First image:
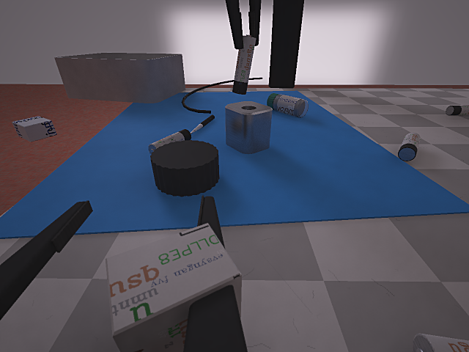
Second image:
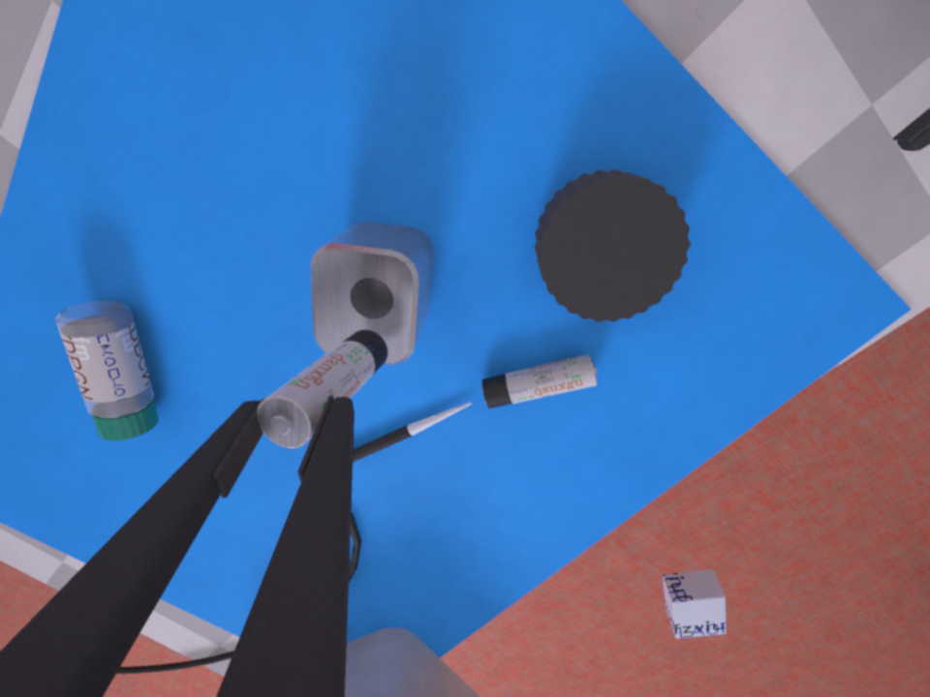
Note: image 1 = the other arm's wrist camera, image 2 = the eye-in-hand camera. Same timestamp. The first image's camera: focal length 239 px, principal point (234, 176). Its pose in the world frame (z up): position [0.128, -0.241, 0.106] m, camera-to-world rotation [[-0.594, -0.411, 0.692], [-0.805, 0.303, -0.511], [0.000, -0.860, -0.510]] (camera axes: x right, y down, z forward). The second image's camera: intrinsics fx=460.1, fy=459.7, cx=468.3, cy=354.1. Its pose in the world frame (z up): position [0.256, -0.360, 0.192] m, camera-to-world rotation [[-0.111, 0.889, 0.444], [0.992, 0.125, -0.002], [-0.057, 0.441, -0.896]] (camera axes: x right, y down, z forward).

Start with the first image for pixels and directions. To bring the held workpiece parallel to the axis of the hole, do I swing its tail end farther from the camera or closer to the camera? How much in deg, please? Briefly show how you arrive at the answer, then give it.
If it were straight, the held workpiece would be seen about 78° from end-on
It's seen about 82° from end-on
Its tail end leans 82 - 78 = 4° farther from the camera, so its tip points closer to the camera
Final answer: closer, 4°

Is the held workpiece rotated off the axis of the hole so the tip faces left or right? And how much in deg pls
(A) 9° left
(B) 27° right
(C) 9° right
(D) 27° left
A

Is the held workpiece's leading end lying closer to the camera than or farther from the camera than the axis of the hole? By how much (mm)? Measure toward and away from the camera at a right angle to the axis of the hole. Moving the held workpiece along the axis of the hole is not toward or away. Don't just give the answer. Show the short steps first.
The first image: tip at (239, 93), hole at (248, 107)
The second image: tip at (368, 349), hole at (371, 298)
Let g be the gap along the axis, d the offset away from the first image's camera, and s the offset to the right in the first image
s ≈ -10.1 mm
In the first image it looks 14.1 mm out along the axis: 0.97 g + 0.25 d + 0.01 s = 14.1
In the second image it looks 14.4 mm out along the axis: 0.41 g + 0.9 d - 0.1 s = 14.4
Solving: g = 12.2 mm, d = 9.3 mm
Final answer: farther, 9.3 mm

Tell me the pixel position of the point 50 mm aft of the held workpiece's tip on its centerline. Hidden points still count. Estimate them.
(248, 36)

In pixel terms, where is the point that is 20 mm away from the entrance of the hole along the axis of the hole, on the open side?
(249, 86)

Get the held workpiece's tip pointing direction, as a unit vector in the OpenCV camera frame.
[-0.16, 0.87, 0.46]

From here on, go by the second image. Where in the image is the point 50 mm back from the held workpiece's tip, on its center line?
(283, 423)

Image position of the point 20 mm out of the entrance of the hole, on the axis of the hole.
(355, 320)

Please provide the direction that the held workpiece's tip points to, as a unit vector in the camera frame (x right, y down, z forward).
[0.21, -0.36, 0.91]

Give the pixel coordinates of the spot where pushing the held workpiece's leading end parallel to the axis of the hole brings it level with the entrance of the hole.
(377, 334)

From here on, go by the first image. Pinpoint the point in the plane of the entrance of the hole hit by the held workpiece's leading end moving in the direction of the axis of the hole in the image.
(239, 105)

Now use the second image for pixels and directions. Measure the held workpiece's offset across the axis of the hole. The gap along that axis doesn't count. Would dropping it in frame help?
No

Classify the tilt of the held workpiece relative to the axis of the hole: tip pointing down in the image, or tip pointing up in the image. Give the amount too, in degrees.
down, 4°

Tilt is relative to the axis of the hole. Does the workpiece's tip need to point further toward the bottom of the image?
No
